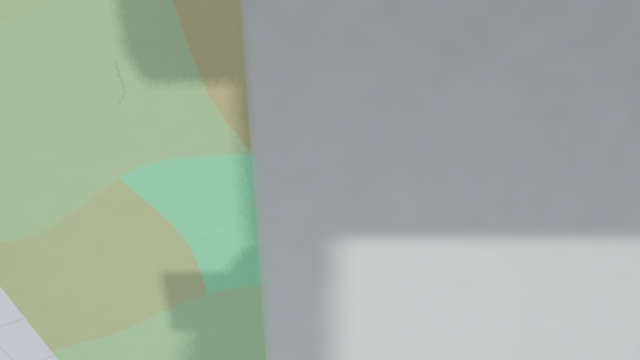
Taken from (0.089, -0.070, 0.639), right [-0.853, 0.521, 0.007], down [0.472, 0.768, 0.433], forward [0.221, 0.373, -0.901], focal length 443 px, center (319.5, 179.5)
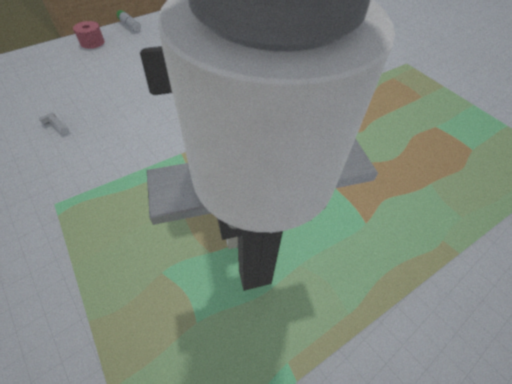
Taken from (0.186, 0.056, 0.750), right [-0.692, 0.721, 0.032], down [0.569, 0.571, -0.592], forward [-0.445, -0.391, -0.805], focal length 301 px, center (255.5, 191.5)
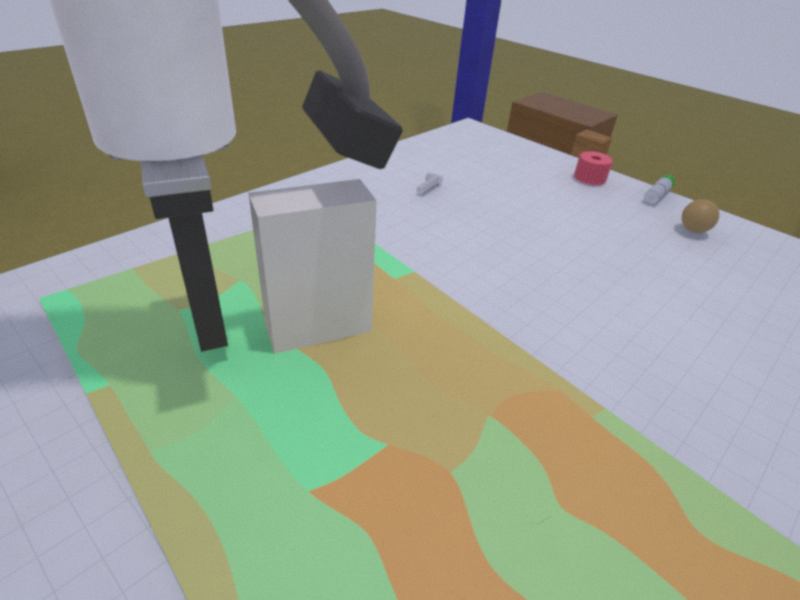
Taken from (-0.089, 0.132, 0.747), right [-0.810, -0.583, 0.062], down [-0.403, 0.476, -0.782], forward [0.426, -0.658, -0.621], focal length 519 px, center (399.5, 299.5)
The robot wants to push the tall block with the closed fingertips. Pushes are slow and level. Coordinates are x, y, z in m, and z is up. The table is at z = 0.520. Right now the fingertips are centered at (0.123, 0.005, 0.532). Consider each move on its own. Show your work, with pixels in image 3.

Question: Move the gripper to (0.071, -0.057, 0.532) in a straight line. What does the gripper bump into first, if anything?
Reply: Path of the gripper's tip: (212, 337) to (347, 321)
Height above the table: 0.012 m to 0.012 m
After 0.024 m, a finger hits the tall block at (258, 217).
Answer: The tall block

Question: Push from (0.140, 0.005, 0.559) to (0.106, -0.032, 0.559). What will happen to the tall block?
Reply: Center of mass: (316, 268)
Path: (185, 289) to (274, 283)
The line of the push goes through the center of mass.
That leaves almost no lever to turn it.
Answer: It slides along with almost no turn.

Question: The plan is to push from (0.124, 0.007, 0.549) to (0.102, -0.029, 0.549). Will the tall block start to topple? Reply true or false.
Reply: Center of mass: (316, 268)
Path: (203, 316) to (276, 301)
The push is 0.029 m up, and the edge of the base is 0.032 m past the center of mass.
Tipping takes table friction over about 1.1, and most tables have less.
Answer: false

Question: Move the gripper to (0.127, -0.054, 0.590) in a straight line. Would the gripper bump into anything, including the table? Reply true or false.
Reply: Path of the gripper's tip: (212, 337) to (272, 211)
Height above the table: 0.012 m to 0.070 m
After 0.044 m, a finger hits the tall block at (248, 192).
Answer: true

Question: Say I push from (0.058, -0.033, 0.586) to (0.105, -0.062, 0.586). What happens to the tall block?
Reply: Center of mass: (316, 268)
Path: (335, 277) to (308, 225)
The push is 0.066 m up, and the edge of the base is 0.014 m past the center of mass.
Tipping takes table friction over about 0.2, and most tables have more.
Answer: It starts to tip over.
